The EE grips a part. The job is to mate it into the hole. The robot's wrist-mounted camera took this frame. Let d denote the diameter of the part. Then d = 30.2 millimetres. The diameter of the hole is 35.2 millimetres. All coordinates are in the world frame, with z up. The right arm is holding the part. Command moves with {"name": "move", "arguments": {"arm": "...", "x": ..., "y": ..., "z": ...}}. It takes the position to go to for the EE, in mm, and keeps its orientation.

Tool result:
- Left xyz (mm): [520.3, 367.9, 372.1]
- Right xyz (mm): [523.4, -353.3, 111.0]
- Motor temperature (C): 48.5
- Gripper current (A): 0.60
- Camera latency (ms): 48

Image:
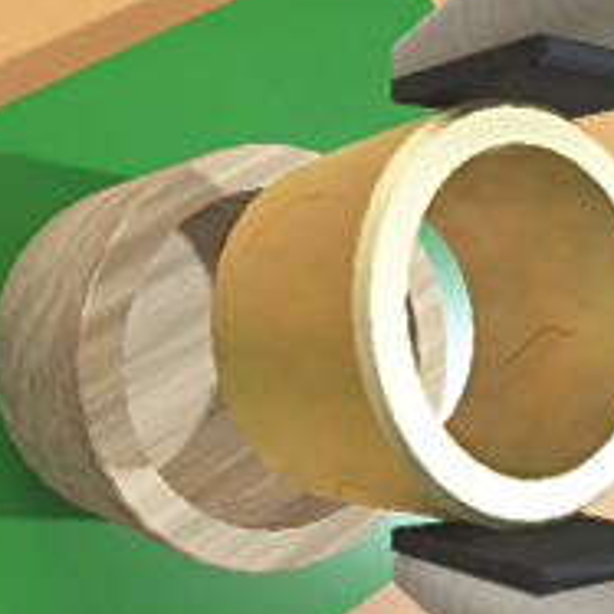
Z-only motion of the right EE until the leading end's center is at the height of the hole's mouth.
{"name": "move", "arguments": {"arm": "right", "x": 523.4, "y": -353.3, "z": 93.4}}
